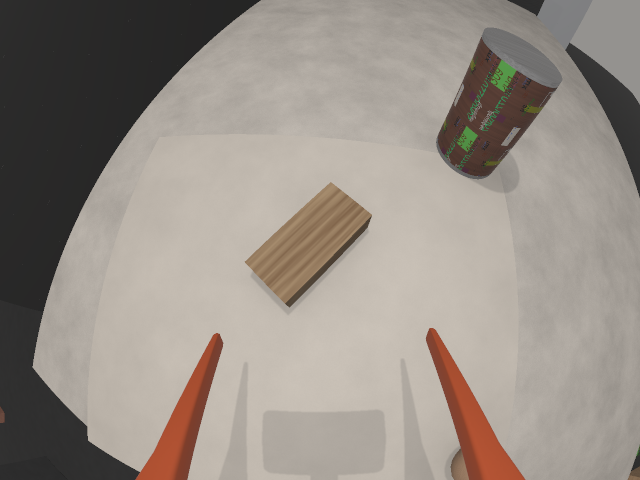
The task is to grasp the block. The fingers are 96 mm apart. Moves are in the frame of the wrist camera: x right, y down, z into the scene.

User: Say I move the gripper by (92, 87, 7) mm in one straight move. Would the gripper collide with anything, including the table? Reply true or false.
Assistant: false

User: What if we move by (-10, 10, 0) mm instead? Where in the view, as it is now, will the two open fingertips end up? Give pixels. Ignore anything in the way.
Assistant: (204, 355) and (405, 354)

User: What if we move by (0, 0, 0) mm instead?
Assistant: (221, 338) and (427, 333)

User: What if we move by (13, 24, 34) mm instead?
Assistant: (264, 357) and (422, 350)

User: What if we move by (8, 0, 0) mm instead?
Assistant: (238, 339) and (443, 331)
